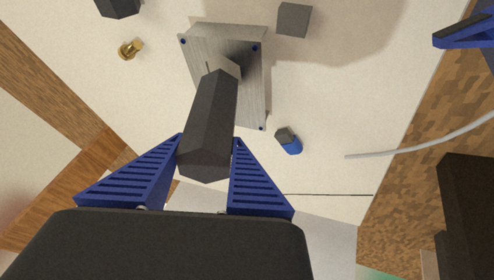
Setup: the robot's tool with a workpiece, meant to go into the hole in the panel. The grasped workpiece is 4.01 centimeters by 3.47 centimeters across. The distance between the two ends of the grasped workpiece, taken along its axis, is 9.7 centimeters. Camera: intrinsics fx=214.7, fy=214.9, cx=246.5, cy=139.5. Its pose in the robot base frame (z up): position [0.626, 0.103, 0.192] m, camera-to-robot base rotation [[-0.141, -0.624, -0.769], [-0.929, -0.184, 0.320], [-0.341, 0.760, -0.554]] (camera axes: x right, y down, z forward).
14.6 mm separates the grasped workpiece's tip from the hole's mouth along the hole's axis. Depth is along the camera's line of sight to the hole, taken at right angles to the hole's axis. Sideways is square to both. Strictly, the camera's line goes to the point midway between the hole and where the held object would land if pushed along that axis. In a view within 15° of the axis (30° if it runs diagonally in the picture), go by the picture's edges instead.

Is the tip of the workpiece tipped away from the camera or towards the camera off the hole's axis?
away
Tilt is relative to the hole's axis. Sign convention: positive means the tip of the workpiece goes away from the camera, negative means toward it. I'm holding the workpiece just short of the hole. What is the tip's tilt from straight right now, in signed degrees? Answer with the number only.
17
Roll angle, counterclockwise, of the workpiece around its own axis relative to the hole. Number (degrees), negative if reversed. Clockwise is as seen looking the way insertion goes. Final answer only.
-9
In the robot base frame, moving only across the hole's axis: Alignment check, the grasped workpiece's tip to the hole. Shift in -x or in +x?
+x
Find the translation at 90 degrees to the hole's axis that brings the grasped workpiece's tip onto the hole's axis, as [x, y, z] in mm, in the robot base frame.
[5.8, 1.0, 0.0]
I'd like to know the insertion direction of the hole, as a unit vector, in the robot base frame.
[0.00, 0.00, -1.00]
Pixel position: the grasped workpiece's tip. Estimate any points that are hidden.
(220, 87)
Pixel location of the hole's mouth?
(223, 73)
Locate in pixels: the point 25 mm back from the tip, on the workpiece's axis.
(217, 102)
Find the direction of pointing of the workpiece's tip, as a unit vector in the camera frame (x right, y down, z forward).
[0.03, -0.72, 0.69]
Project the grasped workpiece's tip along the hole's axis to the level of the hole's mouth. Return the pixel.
(226, 78)
